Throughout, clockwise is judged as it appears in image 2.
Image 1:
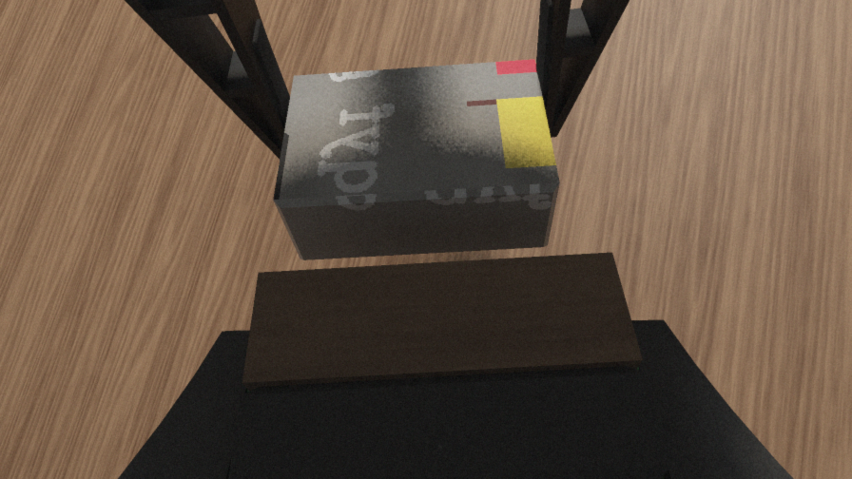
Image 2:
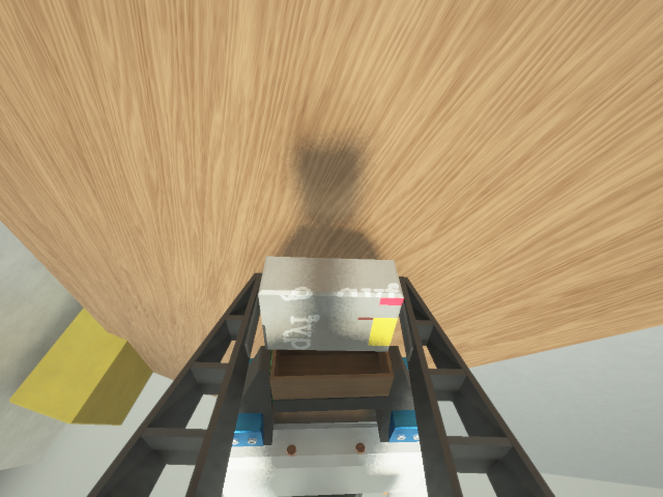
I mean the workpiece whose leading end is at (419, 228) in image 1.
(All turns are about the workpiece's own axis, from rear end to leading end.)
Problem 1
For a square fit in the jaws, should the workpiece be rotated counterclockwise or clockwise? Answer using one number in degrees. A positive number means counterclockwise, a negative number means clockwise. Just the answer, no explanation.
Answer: -2.0
